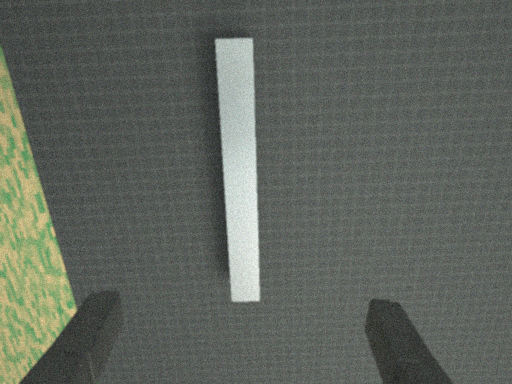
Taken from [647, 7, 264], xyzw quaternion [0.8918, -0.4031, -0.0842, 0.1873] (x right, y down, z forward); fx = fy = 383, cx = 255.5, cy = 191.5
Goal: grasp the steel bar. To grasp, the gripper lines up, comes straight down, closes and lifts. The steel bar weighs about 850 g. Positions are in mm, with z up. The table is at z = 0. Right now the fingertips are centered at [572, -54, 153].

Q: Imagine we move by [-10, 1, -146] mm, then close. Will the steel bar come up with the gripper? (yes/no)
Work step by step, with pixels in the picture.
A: Open fingertips: [177, 177] and [301, 182]
Their height above the table: 7 mm
Way in: clear.
The fingers overlap it by 20 mm from their tips.
Width at the pads: 22 mm
Once gripped, the pads press on it head-on.
Weight: about 850 g
Center of mass: [241, 181], 2 mm horizontally from the middle of where it's gripped
The pads can hold that.
Answer: yes
